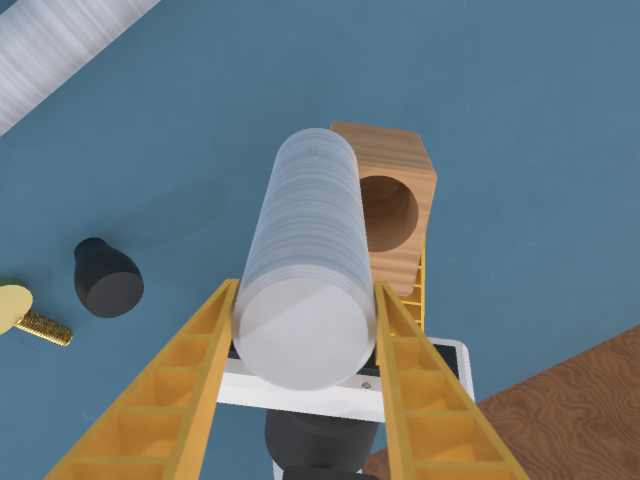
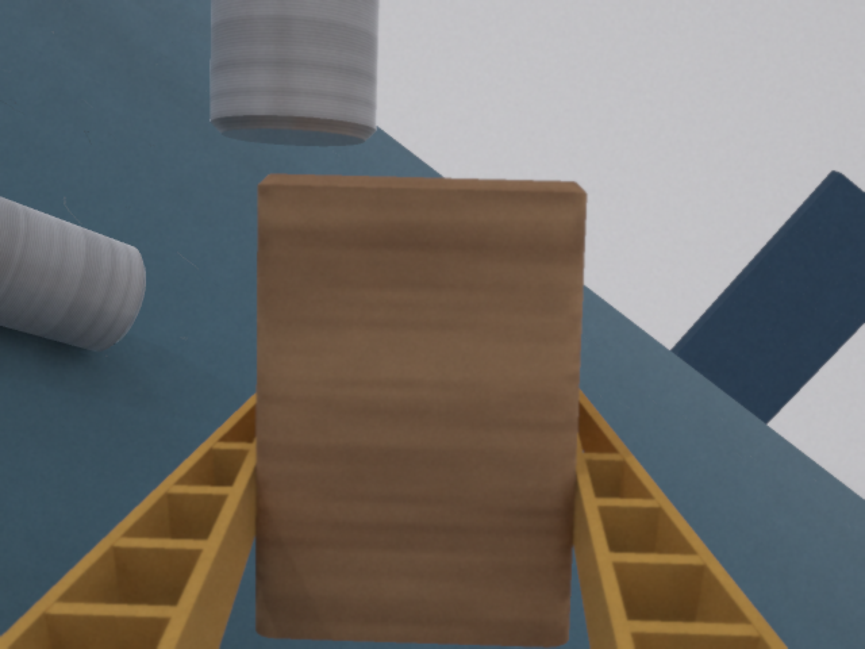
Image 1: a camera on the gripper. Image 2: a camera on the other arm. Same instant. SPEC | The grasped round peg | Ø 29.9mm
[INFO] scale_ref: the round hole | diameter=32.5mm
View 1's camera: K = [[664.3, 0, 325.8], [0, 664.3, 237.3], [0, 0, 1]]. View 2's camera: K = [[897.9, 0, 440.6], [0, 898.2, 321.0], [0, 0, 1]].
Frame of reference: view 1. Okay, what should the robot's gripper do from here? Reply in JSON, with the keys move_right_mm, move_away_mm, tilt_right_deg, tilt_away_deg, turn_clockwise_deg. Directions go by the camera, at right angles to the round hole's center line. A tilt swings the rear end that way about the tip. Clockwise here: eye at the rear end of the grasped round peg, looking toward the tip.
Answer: {"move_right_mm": 22.2, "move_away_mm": 23.6, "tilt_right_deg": -1, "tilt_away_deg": 1, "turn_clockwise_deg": 0}
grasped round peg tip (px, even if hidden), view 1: x=316, y=166
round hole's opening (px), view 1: x=377, y=214
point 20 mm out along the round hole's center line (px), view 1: x=379, y=235
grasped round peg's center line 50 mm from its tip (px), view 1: x=312, y=215
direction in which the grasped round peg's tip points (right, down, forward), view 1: [0.01, -0.39, 0.92]
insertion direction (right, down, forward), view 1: [0.02, -0.40, 0.92]
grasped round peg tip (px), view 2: x=294, y=138
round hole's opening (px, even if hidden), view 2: x=433, y=189
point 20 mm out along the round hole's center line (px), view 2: x=436, y=64
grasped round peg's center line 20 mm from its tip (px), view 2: x=296, y=26
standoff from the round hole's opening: 9.6 mm
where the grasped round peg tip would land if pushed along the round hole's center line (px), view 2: x=293, y=191
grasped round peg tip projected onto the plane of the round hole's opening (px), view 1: x=316, y=159
